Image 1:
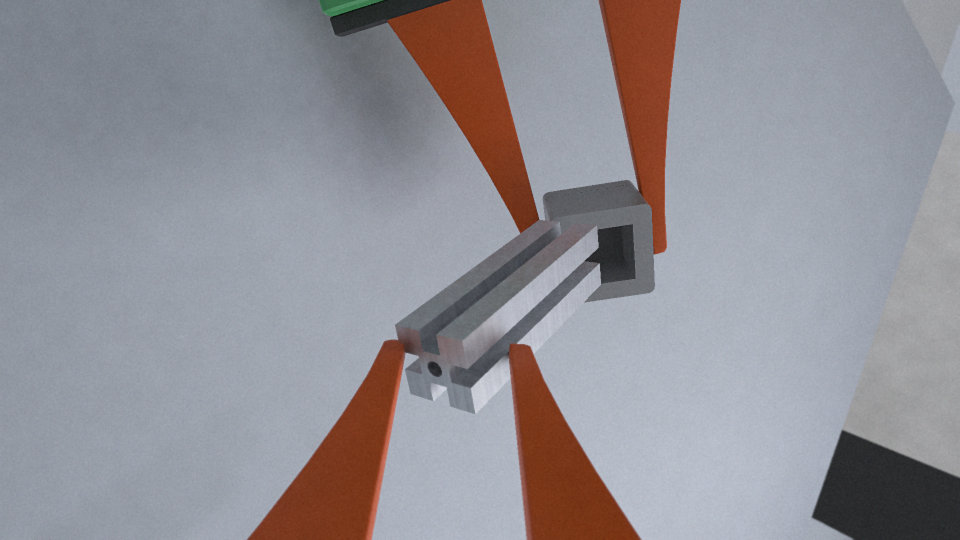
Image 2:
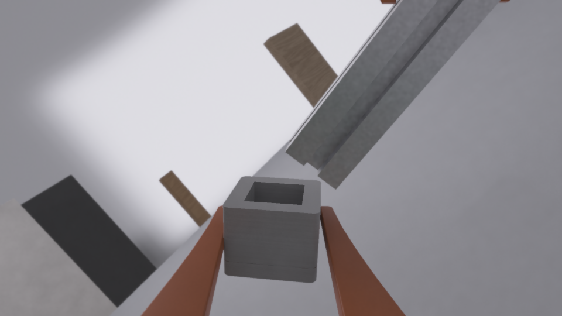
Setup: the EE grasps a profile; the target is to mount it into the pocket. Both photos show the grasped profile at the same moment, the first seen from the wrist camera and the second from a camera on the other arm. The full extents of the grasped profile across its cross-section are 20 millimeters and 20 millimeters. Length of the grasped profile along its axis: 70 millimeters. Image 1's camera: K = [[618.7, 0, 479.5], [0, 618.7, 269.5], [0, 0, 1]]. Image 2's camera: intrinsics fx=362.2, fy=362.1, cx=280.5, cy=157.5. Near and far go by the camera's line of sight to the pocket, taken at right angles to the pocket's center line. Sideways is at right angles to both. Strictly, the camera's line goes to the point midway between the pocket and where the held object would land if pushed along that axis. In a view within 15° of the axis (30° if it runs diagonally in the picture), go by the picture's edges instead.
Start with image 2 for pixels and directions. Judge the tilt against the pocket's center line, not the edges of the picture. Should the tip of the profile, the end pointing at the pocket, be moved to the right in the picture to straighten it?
Yes
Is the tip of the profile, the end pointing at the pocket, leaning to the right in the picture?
No
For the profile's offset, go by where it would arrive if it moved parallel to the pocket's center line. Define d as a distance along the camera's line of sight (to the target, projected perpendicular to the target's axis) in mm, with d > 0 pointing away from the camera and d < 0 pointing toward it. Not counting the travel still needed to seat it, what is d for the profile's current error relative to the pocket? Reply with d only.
-12.2
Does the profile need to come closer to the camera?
No.
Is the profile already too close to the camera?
Yes
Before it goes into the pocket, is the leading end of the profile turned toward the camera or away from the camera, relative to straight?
away
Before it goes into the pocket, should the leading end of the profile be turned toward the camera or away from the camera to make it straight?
toward
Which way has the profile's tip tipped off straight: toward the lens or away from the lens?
Away from the lens, by 4.6°.
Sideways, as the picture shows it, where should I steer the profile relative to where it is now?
Further left
